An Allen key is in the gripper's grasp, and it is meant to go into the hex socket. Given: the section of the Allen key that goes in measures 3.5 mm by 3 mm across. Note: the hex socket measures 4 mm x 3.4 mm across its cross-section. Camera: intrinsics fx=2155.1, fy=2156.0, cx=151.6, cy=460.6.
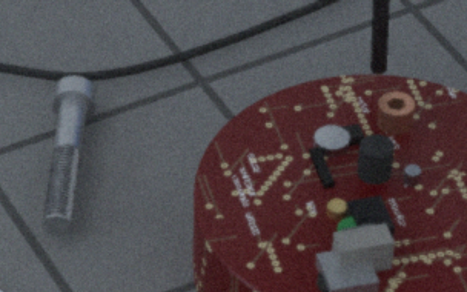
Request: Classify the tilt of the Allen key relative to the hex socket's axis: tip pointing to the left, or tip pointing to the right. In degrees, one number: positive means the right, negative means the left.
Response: 2
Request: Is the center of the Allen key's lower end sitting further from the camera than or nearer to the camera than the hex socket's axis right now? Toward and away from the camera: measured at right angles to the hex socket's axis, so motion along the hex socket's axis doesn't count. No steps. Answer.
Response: Further
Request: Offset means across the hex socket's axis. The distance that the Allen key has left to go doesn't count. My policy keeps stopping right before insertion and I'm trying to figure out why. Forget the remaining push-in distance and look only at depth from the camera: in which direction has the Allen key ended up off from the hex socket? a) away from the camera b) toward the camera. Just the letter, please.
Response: a
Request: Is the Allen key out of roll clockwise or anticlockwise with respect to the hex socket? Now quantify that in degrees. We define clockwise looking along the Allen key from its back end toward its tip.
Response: Can't tell exactly from this view: somewhere between 25° clockwise and 7° anticlockwise. A closer look or another angle would help.
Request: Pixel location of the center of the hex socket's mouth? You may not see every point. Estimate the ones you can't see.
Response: (396, 103)
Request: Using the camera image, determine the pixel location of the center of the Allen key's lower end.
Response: (378, 70)
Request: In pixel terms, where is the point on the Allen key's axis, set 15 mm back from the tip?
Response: (380, 10)
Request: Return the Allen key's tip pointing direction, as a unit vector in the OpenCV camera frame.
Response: [0.05, 0.66, 0.75]
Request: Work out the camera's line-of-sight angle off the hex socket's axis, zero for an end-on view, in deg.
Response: 50°
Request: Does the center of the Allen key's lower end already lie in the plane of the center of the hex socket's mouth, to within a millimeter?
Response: Yes
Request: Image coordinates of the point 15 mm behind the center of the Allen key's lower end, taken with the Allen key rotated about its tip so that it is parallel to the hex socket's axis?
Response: (384, 11)
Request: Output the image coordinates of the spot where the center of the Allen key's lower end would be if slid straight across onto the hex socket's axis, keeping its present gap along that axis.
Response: (396, 102)
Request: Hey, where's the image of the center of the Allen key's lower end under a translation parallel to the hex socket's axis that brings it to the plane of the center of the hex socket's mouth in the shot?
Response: (378, 70)
